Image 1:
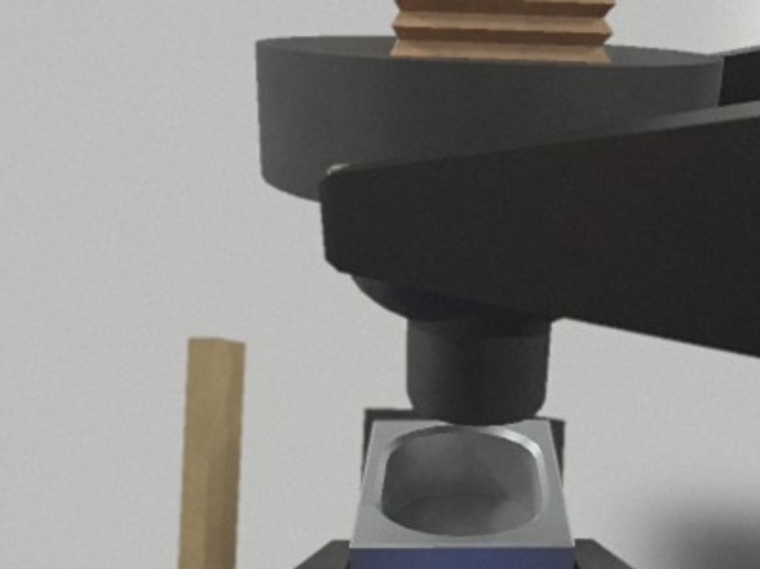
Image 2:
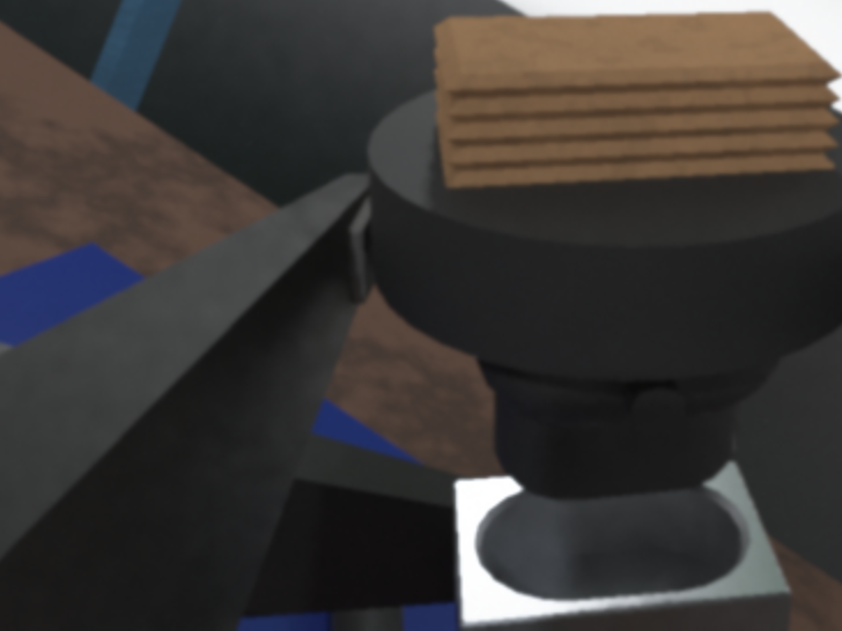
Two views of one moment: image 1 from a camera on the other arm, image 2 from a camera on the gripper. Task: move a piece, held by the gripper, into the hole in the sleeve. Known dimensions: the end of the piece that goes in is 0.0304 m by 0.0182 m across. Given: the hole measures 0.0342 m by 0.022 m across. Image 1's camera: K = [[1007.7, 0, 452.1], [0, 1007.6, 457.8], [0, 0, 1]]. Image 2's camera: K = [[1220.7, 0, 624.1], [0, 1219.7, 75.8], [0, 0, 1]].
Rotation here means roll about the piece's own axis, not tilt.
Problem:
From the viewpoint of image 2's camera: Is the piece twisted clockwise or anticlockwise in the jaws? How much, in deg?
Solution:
Anticlockwise, 12 deg

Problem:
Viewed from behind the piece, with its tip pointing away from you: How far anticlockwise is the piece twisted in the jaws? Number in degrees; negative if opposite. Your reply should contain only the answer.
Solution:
+12

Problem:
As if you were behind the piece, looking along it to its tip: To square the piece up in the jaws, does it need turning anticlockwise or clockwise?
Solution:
Clockwise

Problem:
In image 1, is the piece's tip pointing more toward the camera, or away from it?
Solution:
Away
